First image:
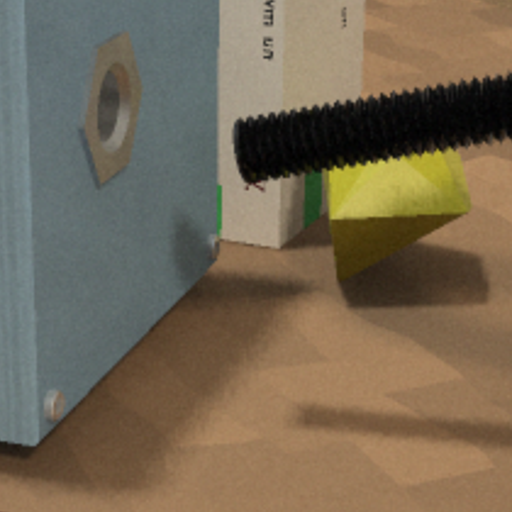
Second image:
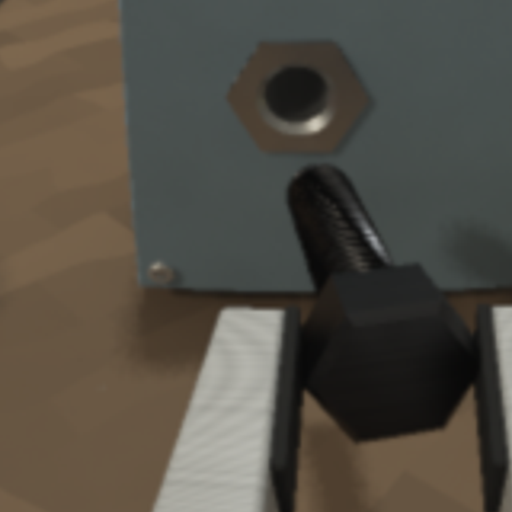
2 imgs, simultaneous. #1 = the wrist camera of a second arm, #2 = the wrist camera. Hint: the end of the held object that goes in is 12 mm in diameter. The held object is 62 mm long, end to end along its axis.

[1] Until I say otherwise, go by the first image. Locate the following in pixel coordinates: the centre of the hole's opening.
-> (114, 107)
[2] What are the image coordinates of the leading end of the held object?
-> (242, 151)
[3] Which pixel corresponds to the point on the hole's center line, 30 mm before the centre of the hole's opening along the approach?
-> (280, 121)
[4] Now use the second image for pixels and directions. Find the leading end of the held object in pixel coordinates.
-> (319, 193)
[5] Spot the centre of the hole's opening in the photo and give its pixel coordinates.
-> (297, 99)
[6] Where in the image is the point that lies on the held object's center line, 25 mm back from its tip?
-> (343, 251)
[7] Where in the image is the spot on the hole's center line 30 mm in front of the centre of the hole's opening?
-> (298, 184)
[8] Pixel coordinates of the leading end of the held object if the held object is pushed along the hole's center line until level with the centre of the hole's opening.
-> (315, 130)
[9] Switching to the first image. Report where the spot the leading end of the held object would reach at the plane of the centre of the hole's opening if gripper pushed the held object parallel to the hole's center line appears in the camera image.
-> (122, 140)
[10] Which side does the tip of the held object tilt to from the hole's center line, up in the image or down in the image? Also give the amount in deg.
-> 14° down
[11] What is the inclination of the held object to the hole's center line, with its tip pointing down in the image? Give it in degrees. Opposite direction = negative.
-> +14
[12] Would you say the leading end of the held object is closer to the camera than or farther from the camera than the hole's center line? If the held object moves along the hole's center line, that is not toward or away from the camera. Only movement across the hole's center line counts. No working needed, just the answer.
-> Farther
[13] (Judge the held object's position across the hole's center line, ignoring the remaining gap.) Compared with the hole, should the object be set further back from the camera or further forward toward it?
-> Further forward
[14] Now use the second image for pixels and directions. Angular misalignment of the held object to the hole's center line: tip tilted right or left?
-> Left
